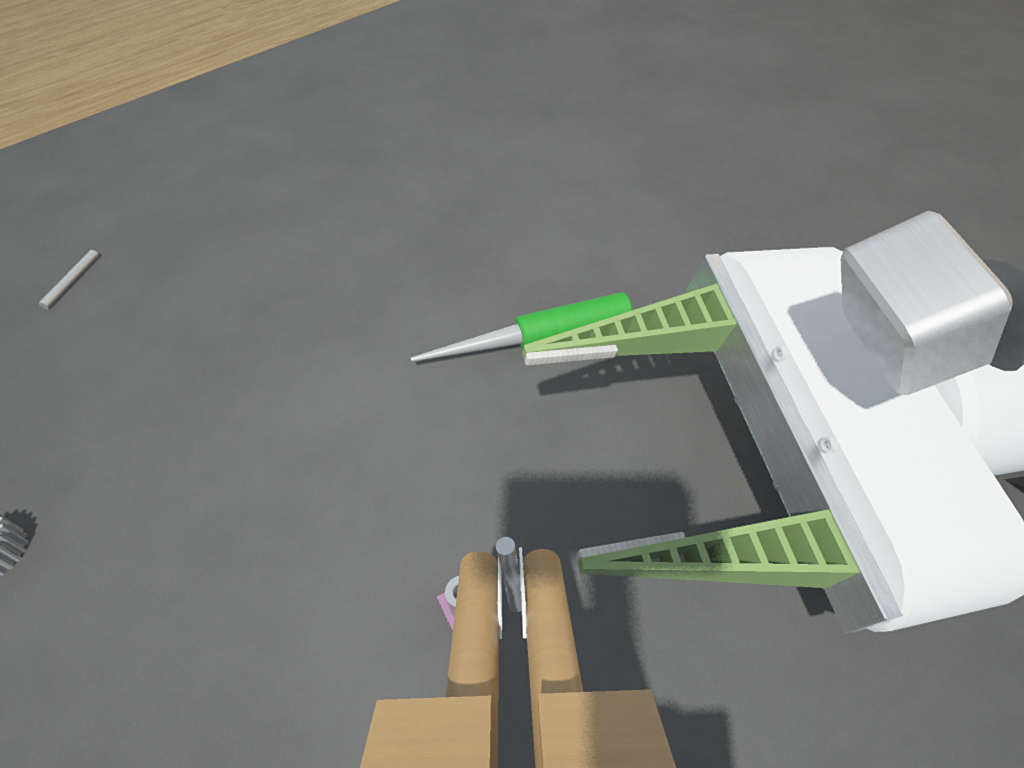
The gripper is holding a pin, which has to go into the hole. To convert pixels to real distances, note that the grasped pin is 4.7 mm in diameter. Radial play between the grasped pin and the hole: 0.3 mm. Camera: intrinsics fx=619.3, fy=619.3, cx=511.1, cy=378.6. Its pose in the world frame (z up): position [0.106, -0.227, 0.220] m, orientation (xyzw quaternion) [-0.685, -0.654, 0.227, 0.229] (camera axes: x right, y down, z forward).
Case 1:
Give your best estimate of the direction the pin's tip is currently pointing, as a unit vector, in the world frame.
[0.04, 0.07, -1.00]

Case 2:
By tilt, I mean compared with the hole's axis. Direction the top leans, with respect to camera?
Away from the camera.

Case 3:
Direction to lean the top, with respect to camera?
Toward the camera.

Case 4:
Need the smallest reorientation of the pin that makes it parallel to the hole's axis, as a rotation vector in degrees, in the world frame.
[-4, 3, 0]

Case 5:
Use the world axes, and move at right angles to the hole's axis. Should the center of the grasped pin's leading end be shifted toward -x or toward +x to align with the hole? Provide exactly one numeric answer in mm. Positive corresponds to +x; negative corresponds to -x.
-9

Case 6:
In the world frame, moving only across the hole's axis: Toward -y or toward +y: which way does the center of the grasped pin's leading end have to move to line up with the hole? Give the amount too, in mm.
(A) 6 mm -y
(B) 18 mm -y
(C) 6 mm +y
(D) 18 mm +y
B

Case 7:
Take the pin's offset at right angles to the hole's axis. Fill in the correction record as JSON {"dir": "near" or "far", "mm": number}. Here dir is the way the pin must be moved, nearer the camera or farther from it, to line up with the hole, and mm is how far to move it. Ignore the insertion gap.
{"dir": "far", "mm": 11}

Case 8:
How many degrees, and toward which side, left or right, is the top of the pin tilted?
3 degrees, left
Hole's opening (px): (461, 591)
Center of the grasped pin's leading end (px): (516, 604)
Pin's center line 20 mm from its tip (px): (511, 577)
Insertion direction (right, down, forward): [0.01, 0.61, 0.79]
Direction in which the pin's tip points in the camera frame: [0.08, 0.64, 0.76]

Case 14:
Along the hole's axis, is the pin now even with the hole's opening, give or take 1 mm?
No
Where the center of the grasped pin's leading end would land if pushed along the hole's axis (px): (517, 618)
